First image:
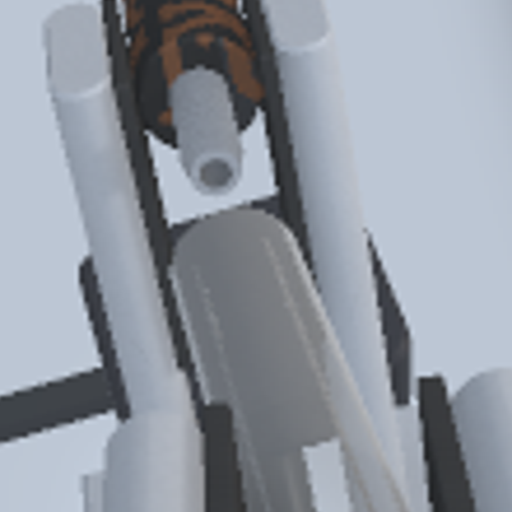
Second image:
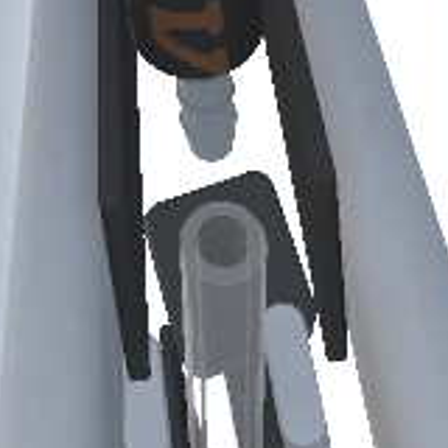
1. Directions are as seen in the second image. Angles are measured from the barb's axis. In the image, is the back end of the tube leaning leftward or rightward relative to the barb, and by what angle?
Leftward, 4°

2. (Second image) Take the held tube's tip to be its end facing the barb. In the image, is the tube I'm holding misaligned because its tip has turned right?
Yes

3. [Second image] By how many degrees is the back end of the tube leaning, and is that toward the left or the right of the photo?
4°, toward the left.

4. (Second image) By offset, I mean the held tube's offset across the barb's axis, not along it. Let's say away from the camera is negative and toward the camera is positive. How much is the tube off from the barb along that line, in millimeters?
-5 mm

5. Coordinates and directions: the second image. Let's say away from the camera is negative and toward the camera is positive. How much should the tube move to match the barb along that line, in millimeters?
+5 mm

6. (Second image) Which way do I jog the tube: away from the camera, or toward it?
toward
